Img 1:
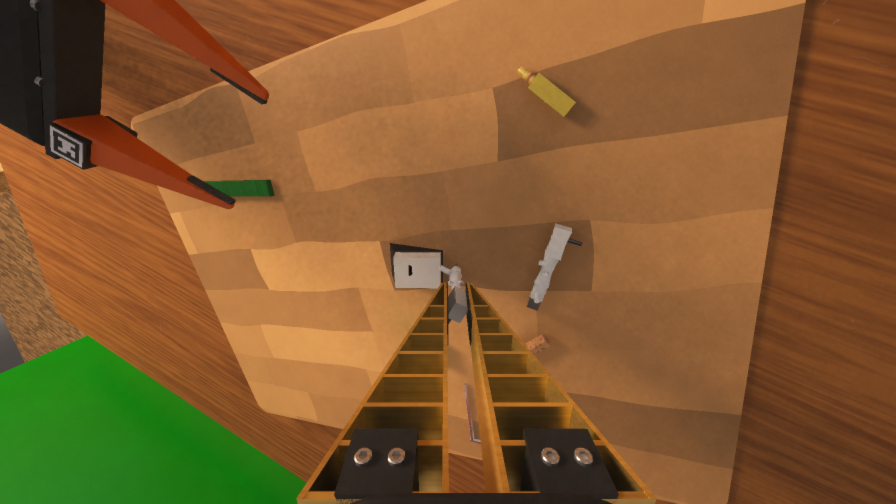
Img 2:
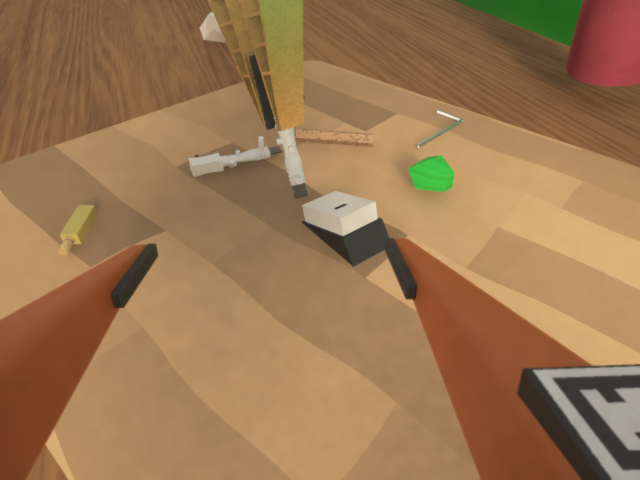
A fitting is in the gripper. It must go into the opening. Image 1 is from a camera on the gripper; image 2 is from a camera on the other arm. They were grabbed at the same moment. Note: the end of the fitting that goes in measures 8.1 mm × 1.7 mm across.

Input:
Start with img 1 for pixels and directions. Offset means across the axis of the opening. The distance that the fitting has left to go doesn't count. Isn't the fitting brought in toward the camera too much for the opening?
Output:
Yes

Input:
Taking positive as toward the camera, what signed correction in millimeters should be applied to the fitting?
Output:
-8 mm
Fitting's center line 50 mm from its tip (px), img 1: [457, 301]
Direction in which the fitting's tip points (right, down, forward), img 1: [0.00, -0.35, 0.94]
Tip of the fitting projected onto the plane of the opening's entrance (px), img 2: [301, 197]

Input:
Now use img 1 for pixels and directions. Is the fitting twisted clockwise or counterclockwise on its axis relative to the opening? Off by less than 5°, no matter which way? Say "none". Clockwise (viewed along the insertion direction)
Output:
Clockwise

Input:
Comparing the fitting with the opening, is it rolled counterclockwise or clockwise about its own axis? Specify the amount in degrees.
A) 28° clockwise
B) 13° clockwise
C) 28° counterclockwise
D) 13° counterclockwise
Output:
A
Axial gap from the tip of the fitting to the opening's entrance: 0 mm
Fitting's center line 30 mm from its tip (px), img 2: [290, 148]
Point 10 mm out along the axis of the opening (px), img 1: [408, 276]
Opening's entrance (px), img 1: [410, 270]
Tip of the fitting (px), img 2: [301, 197]
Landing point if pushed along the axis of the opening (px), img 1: [454, 266]

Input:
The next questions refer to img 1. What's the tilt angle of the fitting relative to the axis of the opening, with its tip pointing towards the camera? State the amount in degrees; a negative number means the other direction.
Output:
-1
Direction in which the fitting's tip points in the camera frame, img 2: [0.20, 0.89, 0.41]
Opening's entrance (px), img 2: [340, 206]
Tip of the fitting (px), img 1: [454, 266]
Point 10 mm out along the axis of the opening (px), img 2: [337, 189]
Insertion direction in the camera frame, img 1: [0.02, -0.38, 0.93]

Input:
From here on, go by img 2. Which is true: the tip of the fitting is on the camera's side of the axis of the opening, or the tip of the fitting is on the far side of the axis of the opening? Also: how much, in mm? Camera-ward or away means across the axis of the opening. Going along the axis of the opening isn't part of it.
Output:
Far side, 25 mm

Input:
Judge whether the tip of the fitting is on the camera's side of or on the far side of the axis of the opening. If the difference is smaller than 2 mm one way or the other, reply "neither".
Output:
Far side
